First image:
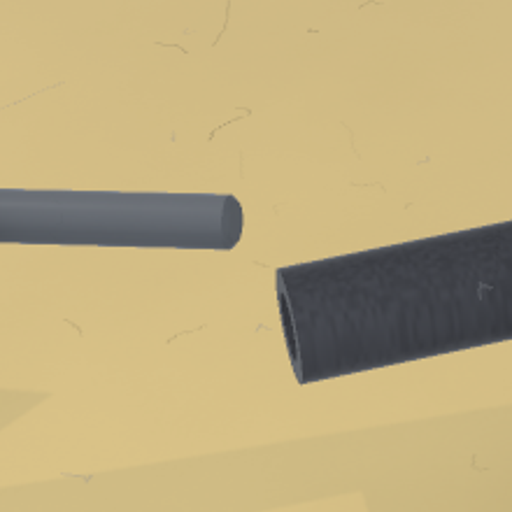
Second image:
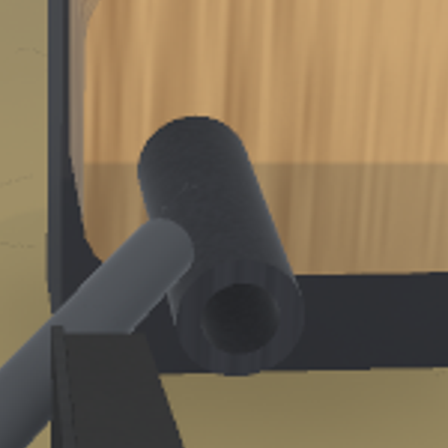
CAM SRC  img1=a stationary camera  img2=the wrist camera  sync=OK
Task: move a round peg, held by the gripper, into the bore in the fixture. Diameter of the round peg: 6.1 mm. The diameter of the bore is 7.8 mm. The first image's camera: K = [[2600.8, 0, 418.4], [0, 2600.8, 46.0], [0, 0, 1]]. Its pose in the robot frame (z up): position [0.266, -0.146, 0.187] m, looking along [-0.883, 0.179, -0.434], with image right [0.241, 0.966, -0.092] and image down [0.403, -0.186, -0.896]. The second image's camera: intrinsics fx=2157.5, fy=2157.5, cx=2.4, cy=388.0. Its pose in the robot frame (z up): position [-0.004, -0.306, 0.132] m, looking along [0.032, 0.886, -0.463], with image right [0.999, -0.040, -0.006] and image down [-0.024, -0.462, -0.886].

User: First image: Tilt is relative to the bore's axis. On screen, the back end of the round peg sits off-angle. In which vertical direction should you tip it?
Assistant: Down

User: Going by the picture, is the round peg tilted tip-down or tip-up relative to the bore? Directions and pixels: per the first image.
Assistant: tip-down

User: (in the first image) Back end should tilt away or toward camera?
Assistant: toward

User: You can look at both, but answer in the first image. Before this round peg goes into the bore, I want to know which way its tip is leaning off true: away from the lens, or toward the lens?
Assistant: Toward the lens

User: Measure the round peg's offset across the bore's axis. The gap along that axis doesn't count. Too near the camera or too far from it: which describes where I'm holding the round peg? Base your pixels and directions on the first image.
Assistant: Too far from it.

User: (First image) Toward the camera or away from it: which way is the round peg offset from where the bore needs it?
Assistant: Away
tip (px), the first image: [236, 222]
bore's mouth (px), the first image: [288, 326]
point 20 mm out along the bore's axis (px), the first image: [106, 364]
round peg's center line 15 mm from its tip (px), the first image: [107, 218]
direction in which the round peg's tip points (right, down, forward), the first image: [0.97, 0.01, -0.25]
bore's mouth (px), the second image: [240, 319]
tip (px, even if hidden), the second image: [166, 245]
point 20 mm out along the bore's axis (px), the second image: [270, 414]
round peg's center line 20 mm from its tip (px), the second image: [84, 331]
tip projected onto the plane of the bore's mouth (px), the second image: [162, 232]
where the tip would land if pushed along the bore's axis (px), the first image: [264, 216]

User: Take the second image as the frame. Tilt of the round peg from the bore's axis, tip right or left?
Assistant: right

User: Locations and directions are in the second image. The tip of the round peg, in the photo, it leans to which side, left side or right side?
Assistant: right
